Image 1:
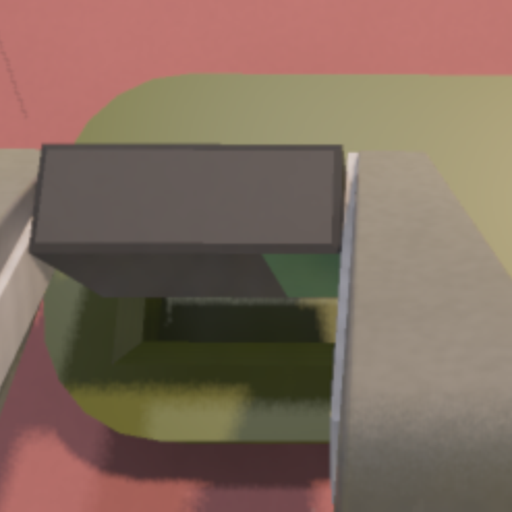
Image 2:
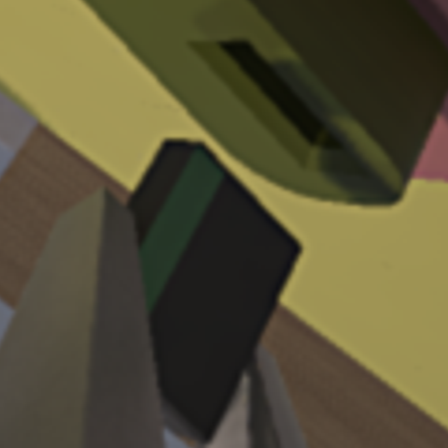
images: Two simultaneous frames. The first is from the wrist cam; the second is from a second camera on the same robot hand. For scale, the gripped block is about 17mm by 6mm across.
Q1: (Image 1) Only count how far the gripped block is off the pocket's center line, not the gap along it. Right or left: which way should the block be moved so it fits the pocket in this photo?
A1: right
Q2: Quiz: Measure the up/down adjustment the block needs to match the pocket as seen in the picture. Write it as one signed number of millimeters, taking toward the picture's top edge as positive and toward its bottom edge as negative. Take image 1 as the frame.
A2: -1.5 mm
